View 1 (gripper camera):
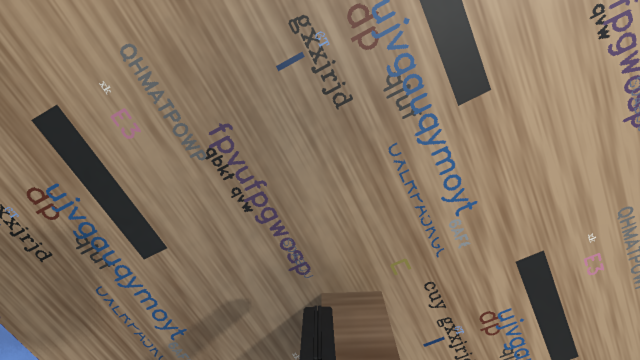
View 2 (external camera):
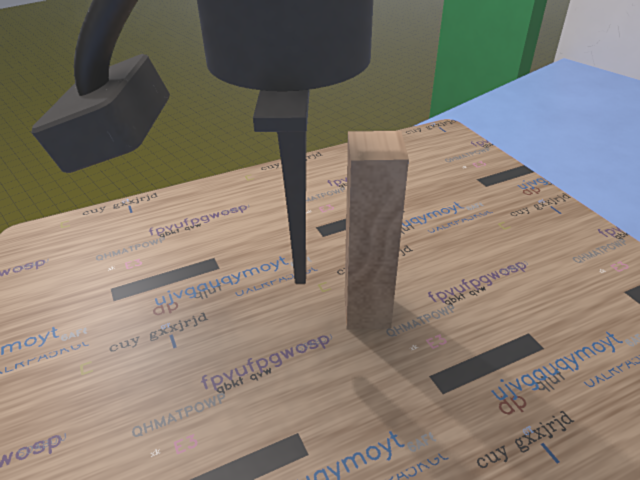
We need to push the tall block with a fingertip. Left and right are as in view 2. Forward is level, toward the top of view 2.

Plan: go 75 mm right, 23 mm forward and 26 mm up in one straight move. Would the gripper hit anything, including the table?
Yes.
